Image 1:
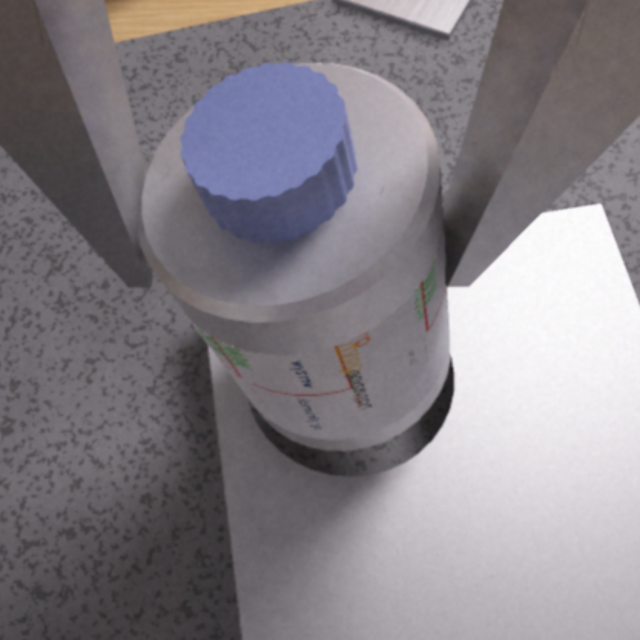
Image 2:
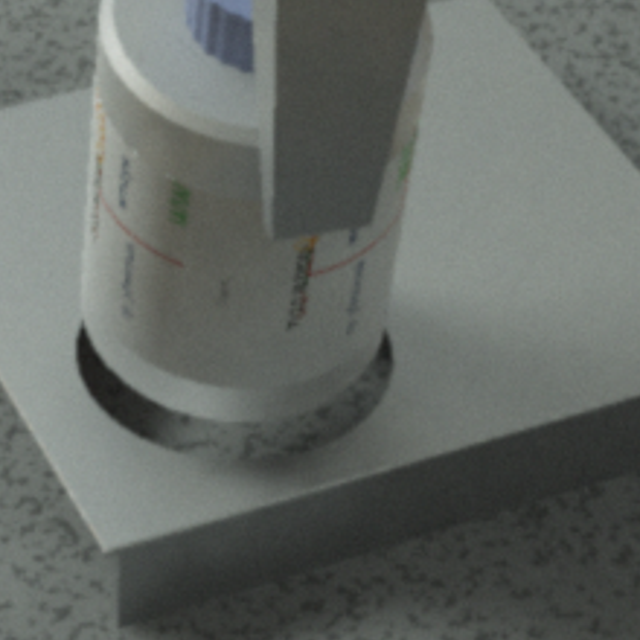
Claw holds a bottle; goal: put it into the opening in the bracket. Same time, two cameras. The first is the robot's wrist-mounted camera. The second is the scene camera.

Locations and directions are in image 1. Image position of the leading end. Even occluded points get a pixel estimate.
(344, 353)
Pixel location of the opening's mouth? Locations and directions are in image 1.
(349, 375)
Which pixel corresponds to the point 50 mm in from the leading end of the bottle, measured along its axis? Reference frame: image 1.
(307, 252)
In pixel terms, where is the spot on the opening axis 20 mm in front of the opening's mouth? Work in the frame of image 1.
(350, 344)
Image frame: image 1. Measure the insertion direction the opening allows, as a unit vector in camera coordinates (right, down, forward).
[0.06, 0.38, 0.92]
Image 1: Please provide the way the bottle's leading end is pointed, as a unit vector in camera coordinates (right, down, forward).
[0.23, 0.38, 0.90]
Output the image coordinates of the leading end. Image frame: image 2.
(232, 309)
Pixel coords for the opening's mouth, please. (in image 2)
(234, 352)
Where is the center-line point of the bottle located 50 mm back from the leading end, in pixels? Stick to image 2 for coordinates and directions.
(255, 119)
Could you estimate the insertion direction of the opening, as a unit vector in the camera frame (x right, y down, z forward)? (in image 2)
[-0.03, 0.76, 0.65]
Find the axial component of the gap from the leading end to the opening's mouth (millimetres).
11.8 mm
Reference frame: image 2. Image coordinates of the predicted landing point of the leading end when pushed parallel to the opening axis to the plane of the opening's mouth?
(230, 357)
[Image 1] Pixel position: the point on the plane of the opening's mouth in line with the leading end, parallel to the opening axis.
(344, 371)
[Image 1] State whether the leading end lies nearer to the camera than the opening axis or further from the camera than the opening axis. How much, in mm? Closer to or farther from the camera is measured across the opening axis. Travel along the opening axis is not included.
Further, 1.1 mm
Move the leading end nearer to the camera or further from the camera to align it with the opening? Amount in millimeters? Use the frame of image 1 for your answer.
Nearer, 1.1 mm
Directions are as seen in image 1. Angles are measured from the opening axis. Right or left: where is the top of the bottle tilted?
left
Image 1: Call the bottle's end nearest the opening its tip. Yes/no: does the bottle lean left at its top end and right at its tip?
yes
